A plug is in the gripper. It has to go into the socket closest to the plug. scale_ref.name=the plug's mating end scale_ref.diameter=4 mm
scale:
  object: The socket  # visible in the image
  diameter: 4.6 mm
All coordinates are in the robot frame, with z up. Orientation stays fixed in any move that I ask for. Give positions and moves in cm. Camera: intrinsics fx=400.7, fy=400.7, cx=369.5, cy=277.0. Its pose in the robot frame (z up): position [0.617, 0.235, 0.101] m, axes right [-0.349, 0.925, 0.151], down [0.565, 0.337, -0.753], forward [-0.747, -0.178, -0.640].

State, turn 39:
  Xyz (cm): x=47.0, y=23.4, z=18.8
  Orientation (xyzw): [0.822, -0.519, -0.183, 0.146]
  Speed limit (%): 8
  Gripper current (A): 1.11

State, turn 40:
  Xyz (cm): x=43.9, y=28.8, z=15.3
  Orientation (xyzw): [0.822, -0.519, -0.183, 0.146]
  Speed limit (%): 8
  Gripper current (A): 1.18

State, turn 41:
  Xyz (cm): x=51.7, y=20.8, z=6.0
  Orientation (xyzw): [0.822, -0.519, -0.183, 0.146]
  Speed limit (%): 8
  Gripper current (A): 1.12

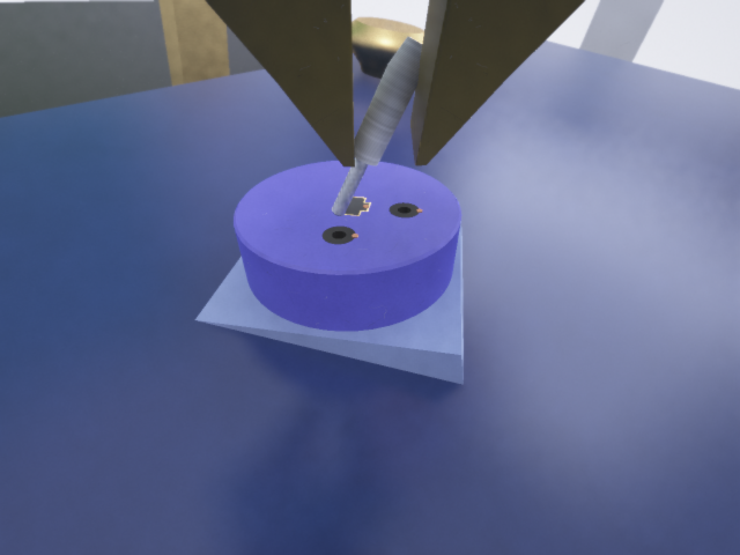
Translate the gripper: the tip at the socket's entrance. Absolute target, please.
x=51.4, y=20.8, z=5.1

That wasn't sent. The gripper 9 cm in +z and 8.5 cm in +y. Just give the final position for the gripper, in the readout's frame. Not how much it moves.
x=51.7, y=29.3, z=15.0
